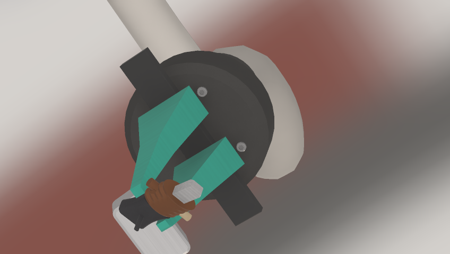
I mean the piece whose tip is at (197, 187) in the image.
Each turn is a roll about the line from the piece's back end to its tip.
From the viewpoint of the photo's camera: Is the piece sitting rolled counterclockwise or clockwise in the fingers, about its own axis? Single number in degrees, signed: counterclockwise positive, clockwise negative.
18.9

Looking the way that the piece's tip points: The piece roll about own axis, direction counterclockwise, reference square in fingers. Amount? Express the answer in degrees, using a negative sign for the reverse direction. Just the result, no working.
-18.9

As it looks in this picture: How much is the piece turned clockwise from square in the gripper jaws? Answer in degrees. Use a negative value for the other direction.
-18.9

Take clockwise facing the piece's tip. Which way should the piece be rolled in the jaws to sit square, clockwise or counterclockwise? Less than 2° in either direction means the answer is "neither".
clockwise
